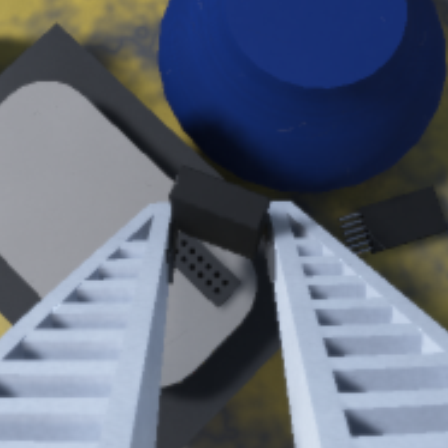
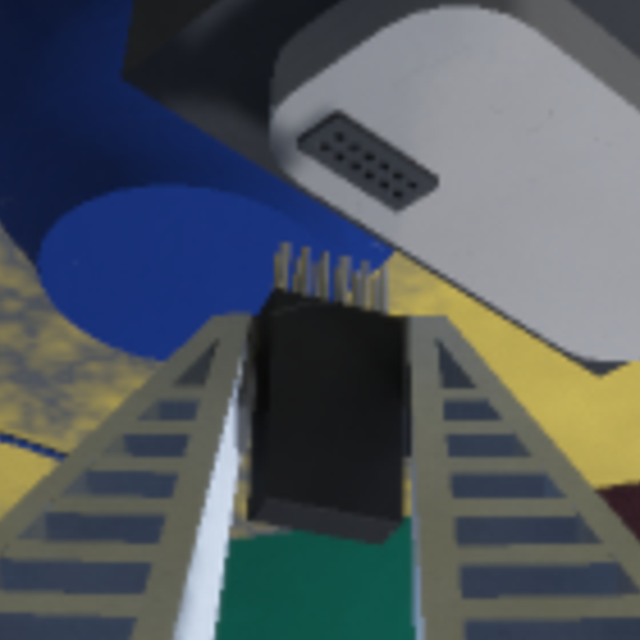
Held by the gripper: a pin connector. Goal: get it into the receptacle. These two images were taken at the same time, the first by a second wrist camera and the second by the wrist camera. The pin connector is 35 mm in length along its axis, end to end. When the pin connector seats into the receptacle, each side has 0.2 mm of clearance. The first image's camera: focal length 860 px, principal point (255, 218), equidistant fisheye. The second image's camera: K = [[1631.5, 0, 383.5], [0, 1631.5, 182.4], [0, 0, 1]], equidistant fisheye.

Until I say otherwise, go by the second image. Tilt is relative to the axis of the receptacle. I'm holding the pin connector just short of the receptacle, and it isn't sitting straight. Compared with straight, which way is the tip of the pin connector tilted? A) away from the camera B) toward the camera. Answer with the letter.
B

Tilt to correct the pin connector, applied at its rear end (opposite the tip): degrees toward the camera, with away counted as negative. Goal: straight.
2°

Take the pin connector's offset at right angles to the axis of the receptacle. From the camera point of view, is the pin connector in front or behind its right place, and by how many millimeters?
Behind, 4 mm

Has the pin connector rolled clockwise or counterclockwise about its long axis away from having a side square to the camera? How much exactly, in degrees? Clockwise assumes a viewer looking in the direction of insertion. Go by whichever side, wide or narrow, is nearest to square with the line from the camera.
Clockwise, 20°

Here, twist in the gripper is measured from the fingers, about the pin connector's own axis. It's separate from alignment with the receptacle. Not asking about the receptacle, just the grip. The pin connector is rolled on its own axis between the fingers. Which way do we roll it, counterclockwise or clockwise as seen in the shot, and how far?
Counterclockwise, 23°

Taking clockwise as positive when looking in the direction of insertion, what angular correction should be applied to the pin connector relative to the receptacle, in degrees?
22°

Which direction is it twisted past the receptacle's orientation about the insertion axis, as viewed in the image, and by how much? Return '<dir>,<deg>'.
counterclockwise,22
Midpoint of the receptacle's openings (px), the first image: (200, 266)
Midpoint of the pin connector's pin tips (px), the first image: (220, 240)
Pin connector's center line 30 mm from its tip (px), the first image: (220, 204)
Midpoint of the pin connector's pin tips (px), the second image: (331, 261)
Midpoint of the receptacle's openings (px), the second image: (368, 166)
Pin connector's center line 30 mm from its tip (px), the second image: (326, 480)
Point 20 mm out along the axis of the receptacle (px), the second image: (365, 297)
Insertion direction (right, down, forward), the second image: [0.01, -0.77, 0.64]
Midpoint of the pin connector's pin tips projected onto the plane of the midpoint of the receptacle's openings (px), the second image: (334, 186)
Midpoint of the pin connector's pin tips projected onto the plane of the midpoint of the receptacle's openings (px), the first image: (220, 249)

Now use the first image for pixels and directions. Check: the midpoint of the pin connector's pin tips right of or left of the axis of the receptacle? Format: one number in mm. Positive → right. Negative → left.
4

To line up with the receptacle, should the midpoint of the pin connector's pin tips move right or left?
Left
